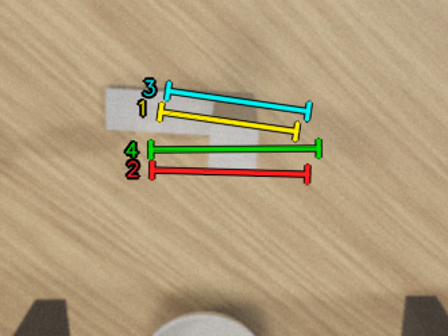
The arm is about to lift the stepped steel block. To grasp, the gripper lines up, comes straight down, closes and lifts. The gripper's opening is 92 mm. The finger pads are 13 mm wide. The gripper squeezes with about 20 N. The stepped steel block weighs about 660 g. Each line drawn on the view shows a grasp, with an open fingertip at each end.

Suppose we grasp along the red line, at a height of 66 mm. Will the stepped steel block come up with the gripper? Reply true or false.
true
